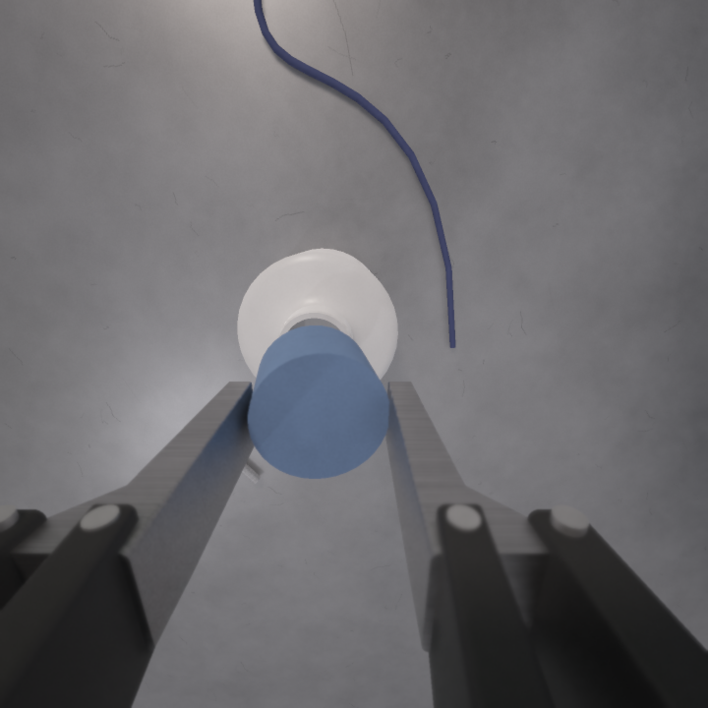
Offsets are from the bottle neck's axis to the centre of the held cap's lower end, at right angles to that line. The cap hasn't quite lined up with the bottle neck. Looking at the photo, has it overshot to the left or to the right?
It has overshot to the right.
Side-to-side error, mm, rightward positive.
2.3 mm
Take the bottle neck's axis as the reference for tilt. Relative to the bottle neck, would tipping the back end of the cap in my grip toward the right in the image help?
No
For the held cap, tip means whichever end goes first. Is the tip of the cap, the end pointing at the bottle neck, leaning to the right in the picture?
No
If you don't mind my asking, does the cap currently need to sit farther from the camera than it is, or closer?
closer
